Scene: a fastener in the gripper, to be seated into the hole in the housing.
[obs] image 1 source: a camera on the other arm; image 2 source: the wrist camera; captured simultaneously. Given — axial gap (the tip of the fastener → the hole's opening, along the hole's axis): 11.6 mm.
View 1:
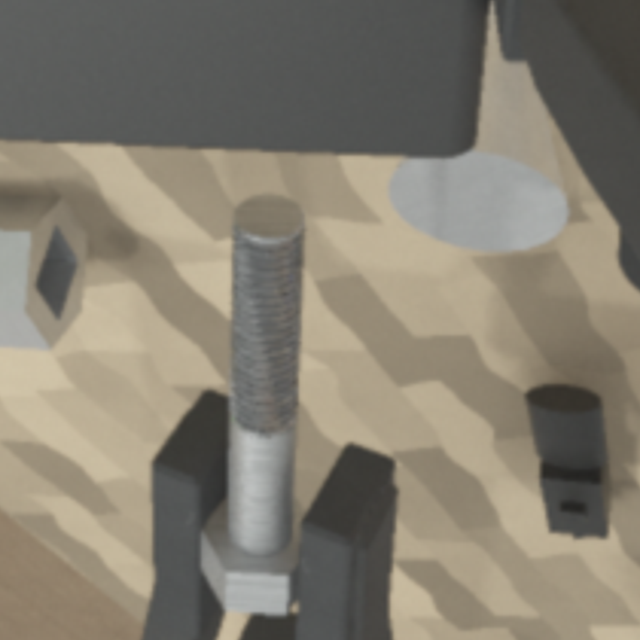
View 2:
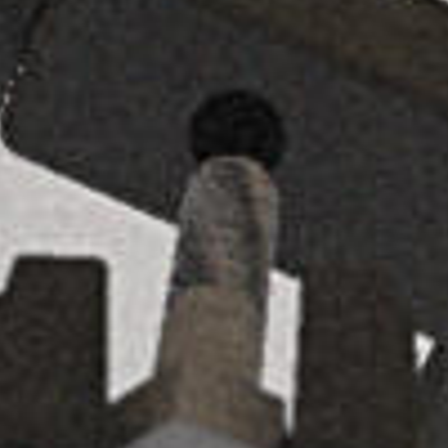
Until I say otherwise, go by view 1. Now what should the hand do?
It's lined up and straight, so push it straight in.
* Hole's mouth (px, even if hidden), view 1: (275, 96)
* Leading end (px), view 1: (269, 215)
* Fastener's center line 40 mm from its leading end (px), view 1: (259, 562)
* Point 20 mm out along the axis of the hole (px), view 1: (269, 296)
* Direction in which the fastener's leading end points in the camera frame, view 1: [0.03, -0.88, -0.47]
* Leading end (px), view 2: (231, 198)
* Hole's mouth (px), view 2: (236, 137)
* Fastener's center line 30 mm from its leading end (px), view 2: (203, 402)
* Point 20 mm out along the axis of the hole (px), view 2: (220, 247)
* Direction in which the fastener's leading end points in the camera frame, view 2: [0.02, -0.45, 0.89]
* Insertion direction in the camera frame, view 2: [0.02, -0.45, 0.89]
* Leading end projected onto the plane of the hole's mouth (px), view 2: (240, 137)
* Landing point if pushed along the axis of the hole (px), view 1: (272, 95)
